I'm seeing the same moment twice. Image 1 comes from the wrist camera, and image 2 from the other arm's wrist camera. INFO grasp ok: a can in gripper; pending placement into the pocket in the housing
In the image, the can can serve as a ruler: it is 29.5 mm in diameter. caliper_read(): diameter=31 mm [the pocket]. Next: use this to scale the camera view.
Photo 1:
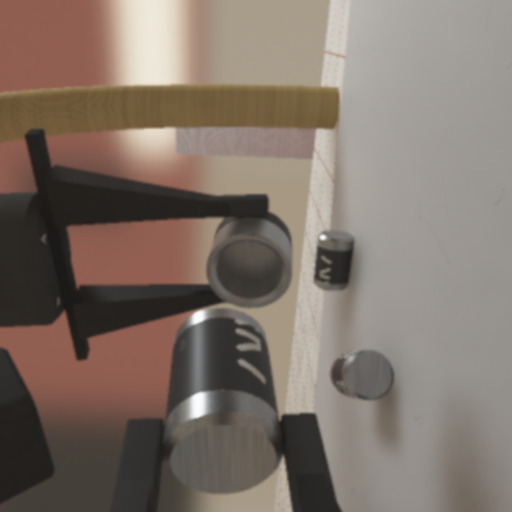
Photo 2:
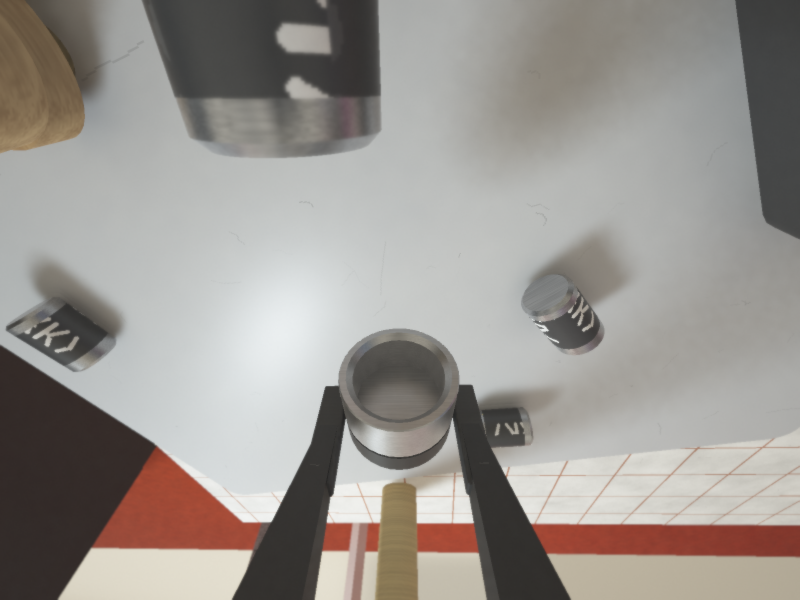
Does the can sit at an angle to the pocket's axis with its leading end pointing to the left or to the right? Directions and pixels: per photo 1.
left
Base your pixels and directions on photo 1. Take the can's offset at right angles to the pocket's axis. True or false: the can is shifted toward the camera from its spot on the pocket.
True
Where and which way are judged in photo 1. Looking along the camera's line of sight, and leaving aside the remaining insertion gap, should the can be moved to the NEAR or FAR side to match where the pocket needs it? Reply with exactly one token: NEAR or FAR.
FAR
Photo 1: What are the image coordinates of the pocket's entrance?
(248, 273)
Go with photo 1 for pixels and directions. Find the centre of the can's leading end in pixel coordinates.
(220, 342)
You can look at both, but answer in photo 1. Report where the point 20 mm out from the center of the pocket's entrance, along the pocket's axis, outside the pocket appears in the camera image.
(245, 297)
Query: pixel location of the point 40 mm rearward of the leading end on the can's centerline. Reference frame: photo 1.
(223, 445)
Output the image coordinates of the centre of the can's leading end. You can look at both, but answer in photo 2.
(294, 143)
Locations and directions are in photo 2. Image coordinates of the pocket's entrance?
(398, 372)
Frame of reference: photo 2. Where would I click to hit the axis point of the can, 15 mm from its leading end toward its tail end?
(273, 25)
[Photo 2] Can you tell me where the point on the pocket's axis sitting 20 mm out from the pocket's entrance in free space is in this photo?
(398, 331)
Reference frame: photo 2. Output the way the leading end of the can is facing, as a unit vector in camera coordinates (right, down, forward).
[0.00, 0.83, 0.56]
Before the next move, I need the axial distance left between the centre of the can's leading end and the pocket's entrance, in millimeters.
71.5 mm
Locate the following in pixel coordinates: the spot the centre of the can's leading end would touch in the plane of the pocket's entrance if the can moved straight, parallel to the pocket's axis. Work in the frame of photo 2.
(345, 383)
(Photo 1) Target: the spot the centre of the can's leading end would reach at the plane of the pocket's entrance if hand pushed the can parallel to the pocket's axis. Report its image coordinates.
(240, 239)
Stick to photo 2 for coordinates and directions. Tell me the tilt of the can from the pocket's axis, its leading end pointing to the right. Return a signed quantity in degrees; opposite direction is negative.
-1
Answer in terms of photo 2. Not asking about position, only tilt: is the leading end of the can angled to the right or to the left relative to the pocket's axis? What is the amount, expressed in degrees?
left, 1 deg
